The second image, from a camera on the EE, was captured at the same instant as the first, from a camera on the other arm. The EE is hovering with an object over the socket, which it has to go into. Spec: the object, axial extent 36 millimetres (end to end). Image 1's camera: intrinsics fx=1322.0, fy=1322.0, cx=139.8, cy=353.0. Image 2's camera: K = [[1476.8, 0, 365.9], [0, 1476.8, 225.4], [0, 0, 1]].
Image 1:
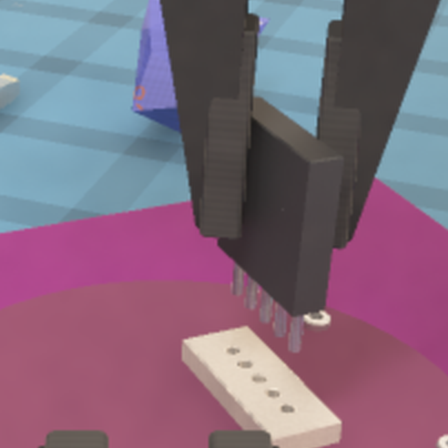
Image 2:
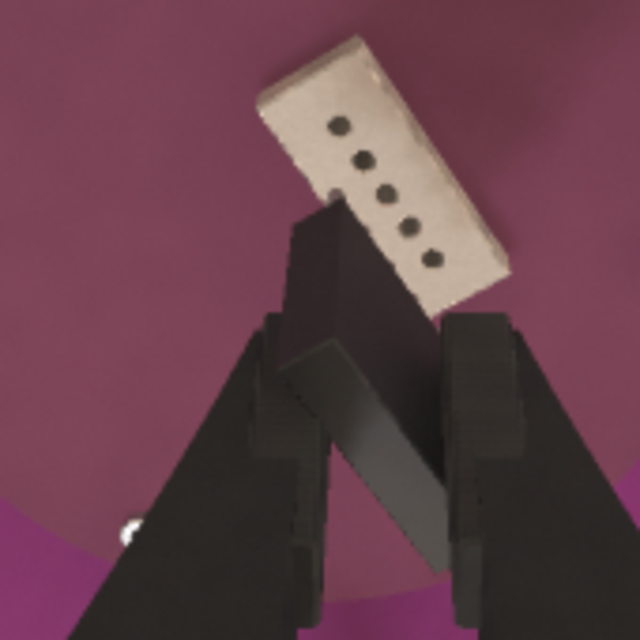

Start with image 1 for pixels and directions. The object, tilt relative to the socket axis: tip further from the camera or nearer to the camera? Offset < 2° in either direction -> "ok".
ok

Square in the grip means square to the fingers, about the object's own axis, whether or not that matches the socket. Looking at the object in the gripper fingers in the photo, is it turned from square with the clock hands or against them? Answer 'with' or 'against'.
against

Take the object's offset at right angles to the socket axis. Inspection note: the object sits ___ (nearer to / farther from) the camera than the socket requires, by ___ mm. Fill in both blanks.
Nearer to, 2.2 mm
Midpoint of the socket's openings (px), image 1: (259, 377)
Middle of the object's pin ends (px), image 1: (264, 320)
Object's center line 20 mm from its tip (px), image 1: (275, 216)
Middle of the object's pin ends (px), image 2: (386, 267)
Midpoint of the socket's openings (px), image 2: (386, 195)
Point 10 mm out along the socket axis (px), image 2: (386, 234)
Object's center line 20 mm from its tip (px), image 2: (387, 365)
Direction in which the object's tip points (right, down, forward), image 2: [0.01, -0.46, 0.89]
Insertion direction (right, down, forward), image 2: [0.01, -0.46, 0.89]
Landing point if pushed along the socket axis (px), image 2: (386, 212)
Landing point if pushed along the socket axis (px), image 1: (258, 384)
